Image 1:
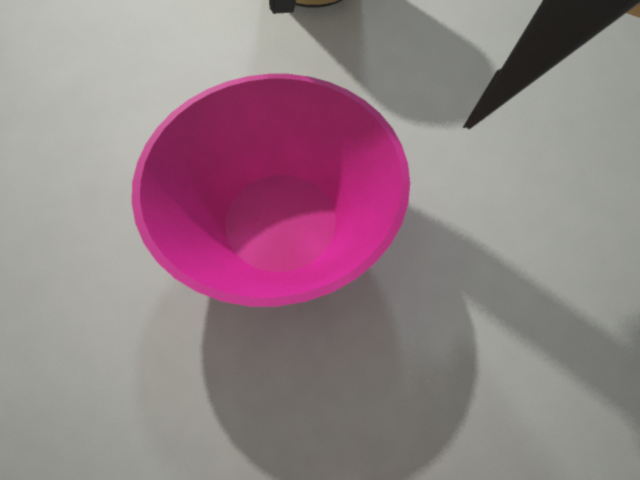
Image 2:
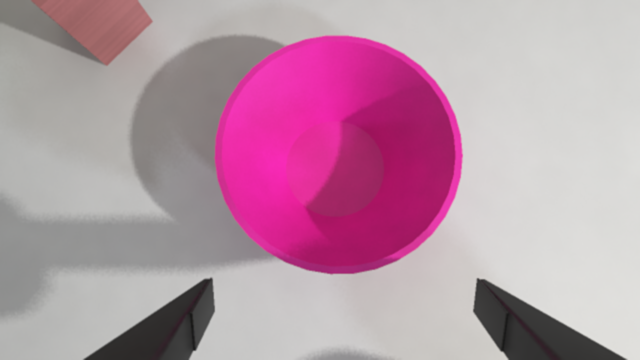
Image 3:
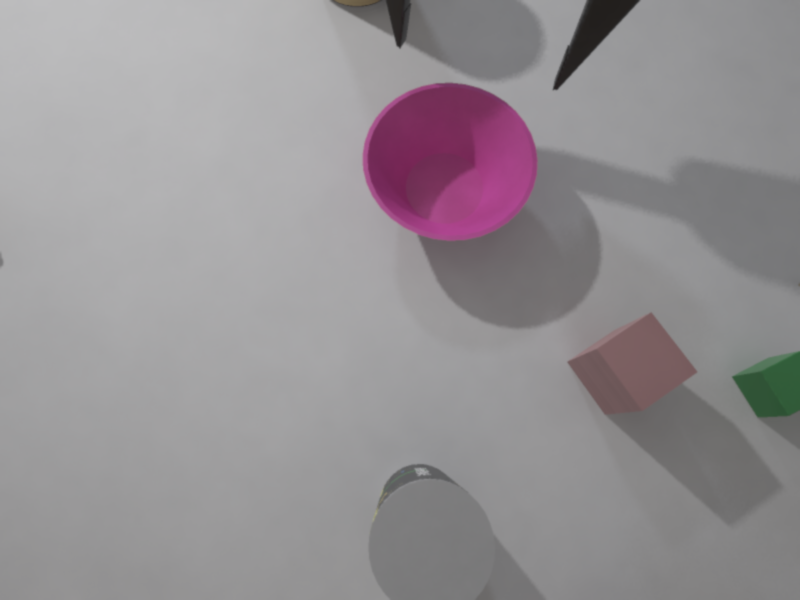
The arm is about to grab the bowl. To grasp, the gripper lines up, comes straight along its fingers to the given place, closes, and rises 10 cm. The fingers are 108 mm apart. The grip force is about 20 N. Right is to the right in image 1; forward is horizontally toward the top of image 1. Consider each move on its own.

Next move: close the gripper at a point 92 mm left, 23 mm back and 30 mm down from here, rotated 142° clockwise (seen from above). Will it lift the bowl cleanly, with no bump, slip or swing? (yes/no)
no

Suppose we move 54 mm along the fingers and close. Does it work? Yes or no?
No
